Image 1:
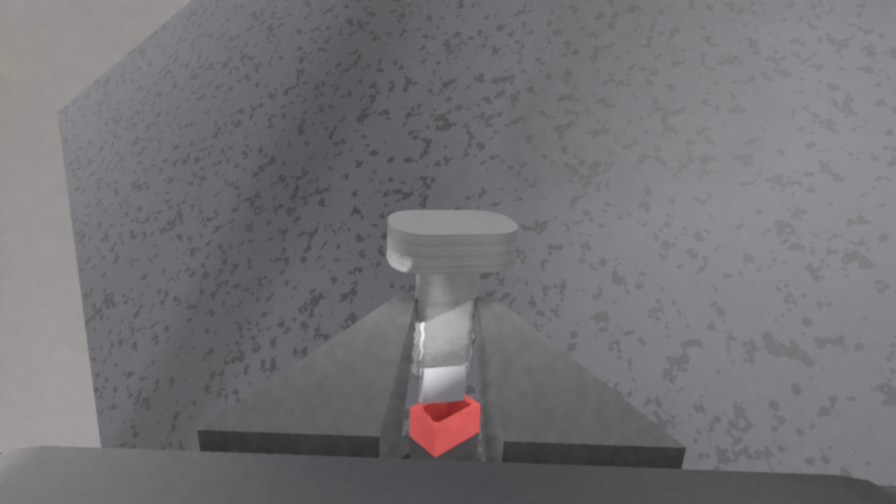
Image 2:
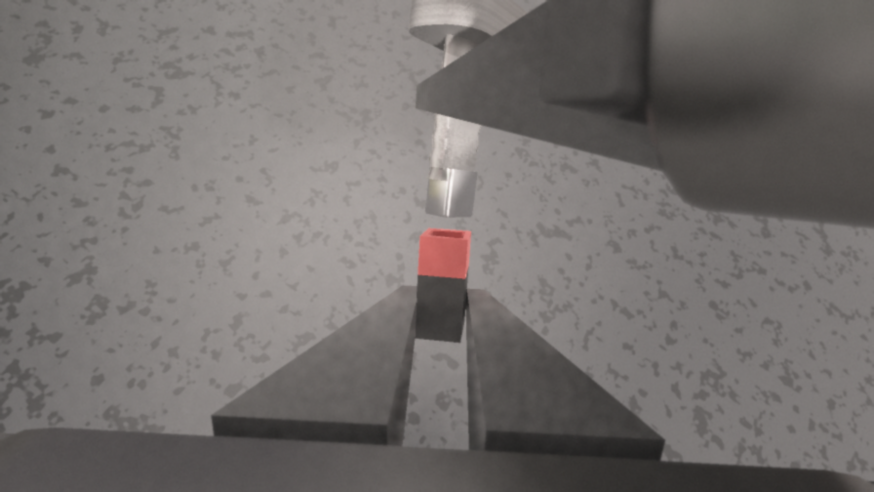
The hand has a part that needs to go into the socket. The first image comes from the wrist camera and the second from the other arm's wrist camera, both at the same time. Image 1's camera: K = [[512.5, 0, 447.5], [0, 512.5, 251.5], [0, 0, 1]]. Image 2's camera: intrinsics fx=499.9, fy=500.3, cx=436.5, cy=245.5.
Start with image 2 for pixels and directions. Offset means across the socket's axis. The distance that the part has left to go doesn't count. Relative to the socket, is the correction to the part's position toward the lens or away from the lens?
Away from the lens
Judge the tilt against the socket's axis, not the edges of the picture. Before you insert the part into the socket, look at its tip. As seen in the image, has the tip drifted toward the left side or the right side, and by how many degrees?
The left side, 3 degrees
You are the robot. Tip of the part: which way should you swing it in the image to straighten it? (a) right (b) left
a
